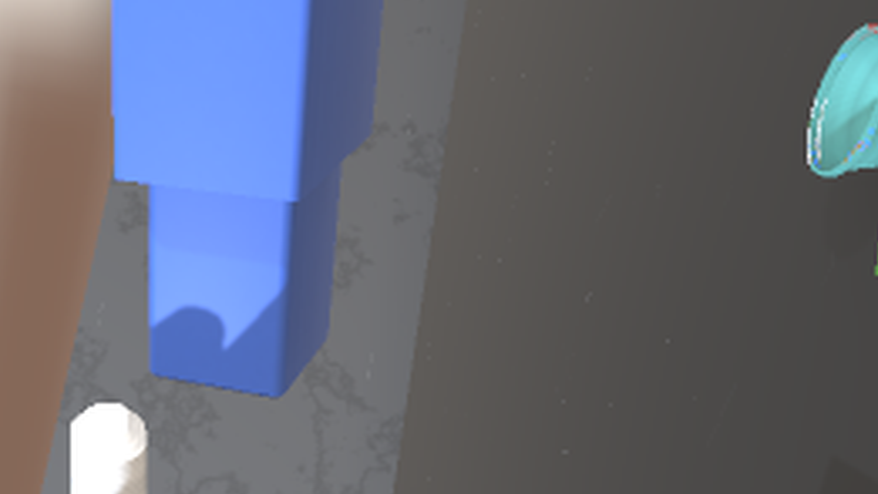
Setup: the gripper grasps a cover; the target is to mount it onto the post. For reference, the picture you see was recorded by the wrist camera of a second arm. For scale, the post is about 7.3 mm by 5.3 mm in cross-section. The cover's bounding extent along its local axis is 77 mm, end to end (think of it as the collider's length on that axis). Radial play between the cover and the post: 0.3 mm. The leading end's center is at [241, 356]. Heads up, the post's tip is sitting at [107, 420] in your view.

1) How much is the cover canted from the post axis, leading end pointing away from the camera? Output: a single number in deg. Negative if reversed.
-5
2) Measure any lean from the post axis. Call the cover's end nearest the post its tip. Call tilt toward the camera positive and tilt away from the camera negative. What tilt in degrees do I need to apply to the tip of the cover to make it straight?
-5°
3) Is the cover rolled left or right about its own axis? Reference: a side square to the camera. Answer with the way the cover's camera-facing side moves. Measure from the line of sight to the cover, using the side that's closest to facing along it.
Left
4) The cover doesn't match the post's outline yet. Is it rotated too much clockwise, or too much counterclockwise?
It's rotated too much clockwise.
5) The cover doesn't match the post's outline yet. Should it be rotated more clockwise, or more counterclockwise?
It should be rotated more counterclockwise.
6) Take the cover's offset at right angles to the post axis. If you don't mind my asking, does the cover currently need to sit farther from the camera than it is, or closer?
closer
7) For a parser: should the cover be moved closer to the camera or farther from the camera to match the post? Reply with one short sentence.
It should be moved closer to the camera.
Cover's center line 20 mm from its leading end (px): [252, 81]
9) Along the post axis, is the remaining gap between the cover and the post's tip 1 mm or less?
Yes
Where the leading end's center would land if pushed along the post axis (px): [241, 364]
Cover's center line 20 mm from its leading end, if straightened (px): [254, 87]
